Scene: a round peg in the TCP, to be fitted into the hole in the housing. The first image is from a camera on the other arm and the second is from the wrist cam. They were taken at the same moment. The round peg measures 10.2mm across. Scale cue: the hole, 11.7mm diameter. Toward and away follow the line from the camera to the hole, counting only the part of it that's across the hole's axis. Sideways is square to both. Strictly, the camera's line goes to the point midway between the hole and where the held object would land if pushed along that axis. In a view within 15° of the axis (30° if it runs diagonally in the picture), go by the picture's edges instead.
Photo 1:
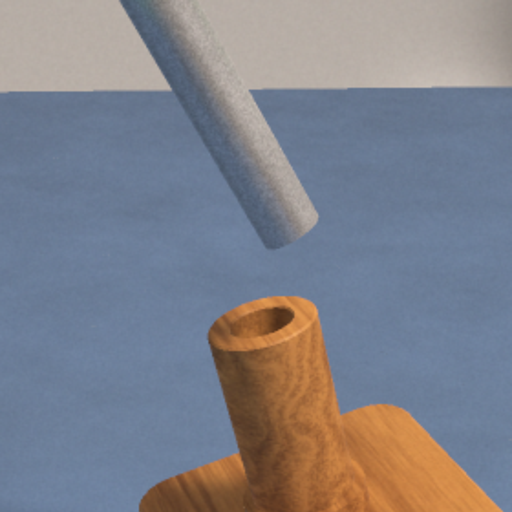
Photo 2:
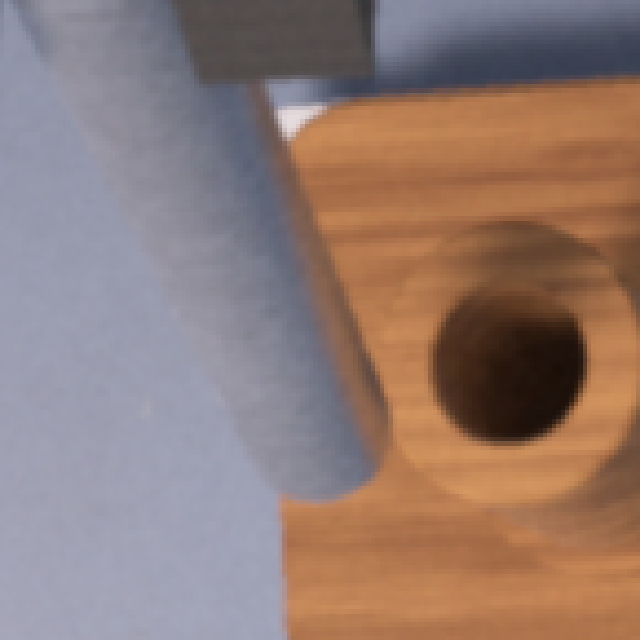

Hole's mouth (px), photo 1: (261, 321)
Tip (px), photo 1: (291, 231)
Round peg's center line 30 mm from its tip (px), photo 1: (198, 69)
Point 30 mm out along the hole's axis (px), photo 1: (220, 159)
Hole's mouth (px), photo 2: (508, 362)
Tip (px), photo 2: (319, 431)
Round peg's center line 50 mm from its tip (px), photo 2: (139, 32)
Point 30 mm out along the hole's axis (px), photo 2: (407, 287)
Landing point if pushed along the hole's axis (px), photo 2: (386, 463)
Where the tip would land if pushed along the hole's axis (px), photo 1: (313, 327)
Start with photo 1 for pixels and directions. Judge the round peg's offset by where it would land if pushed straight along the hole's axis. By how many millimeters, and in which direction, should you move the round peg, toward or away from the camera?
7.8 mm away from the camera
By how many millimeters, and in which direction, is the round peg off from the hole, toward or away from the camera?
7.8 mm toward the camera
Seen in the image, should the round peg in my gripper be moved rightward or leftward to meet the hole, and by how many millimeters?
Leftward, 8.6 mm
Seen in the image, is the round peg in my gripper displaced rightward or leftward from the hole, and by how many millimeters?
Rightward, 8.6 mm
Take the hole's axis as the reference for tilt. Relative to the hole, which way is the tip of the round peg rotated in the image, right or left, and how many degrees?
Right, 16 degrees
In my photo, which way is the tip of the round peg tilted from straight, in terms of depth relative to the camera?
Toward the camera
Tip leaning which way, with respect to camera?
Toward the camera.
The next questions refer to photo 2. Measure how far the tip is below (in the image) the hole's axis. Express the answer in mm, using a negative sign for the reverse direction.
10.8
